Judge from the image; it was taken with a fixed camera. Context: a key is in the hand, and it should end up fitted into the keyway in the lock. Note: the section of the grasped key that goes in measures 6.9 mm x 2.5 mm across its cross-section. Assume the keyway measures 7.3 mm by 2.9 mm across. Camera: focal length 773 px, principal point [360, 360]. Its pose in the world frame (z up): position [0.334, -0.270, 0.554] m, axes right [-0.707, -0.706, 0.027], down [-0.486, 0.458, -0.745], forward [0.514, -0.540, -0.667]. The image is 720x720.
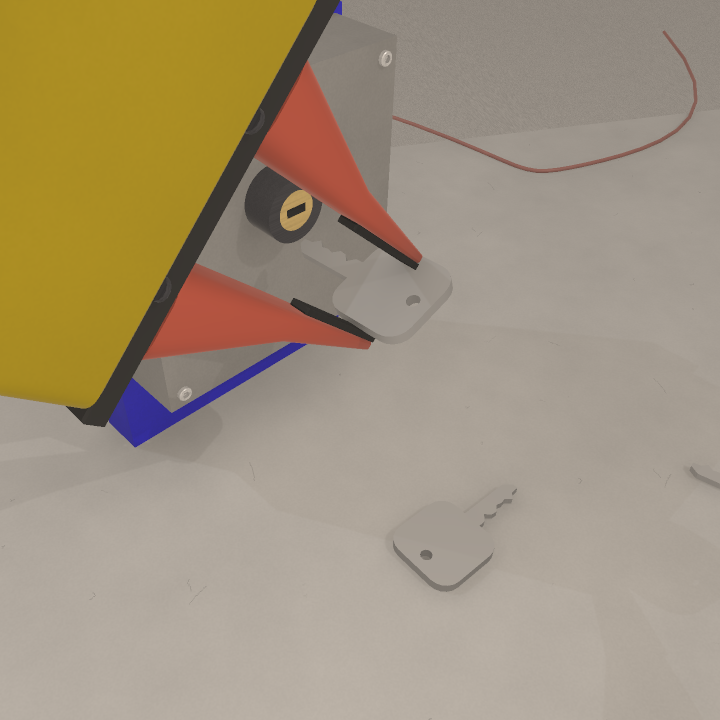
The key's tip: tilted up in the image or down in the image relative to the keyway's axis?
Down

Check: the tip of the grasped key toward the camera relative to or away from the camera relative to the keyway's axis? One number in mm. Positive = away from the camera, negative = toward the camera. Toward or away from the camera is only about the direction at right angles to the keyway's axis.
7.3

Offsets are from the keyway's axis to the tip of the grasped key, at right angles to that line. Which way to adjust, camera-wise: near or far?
Near.

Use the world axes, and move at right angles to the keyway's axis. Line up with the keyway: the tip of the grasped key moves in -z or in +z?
+z

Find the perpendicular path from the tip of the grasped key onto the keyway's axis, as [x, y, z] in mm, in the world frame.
[0.0, 0.2, 10.4]

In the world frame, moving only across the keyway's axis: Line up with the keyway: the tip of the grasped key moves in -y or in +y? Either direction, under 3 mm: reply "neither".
neither

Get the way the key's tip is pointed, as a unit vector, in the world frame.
[1.00, 0.00, -0.04]

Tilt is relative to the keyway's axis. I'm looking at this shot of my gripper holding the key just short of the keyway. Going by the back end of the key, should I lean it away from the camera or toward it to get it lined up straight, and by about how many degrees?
Away from the camera, 2°

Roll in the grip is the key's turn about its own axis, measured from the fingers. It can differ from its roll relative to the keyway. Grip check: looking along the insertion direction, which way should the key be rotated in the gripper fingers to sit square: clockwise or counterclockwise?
Counterclockwise

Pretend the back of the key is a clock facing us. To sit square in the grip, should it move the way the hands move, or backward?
It should move backward, 27°.

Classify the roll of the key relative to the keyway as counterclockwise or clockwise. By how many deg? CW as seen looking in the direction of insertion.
Counterclockwise, 19°

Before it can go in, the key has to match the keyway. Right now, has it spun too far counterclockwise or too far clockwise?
counterclockwise

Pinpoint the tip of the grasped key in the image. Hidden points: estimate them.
[304, 243]

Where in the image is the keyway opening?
[296, 210]

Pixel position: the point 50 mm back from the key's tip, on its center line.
[428, 312]

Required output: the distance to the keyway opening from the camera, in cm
23.4 cm

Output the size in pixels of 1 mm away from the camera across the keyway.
2.2

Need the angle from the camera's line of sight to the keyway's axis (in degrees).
49°

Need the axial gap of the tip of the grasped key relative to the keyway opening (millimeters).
2.8 mm

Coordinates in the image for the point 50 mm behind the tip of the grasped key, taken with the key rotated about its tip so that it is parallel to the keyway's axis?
[428, 319]

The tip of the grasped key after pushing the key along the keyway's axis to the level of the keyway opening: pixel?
[297, 239]

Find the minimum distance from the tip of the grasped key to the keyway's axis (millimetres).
10.4 mm
